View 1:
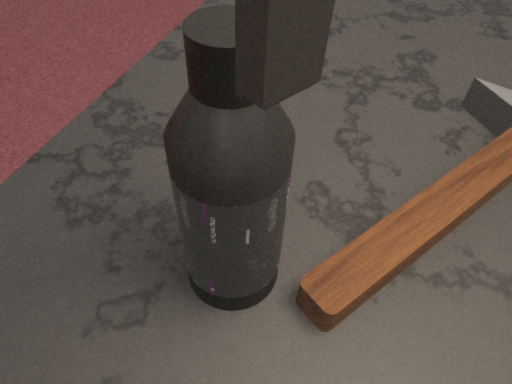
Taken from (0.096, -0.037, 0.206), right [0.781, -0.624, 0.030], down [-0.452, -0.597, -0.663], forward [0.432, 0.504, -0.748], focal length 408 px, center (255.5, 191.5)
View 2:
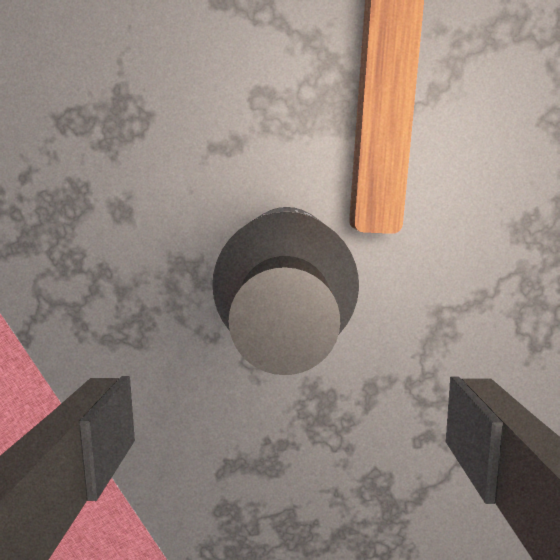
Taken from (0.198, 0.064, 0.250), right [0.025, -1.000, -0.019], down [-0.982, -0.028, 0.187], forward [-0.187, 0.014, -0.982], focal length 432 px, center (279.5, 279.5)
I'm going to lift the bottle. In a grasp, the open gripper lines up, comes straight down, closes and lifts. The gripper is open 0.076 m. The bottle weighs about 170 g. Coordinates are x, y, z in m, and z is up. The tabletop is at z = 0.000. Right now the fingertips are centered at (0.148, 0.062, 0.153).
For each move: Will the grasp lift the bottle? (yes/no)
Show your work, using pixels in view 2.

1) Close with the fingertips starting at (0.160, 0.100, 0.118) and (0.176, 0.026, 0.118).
Open fingertips: (169, 316) and (409, 274)
Their height above the table: 0.118 m
Way in: clear.
The fingers overlap it by 0.027 m from their tips.
Width at the pads: 0.030 m
Once gripped, the pads press on it about 30° from head-on.
Weight: about 170 g
Center of mass: (286, 268), 0.001 m horizontally from the middle of where it's gripped
The pads can hold that.
Answer: yes
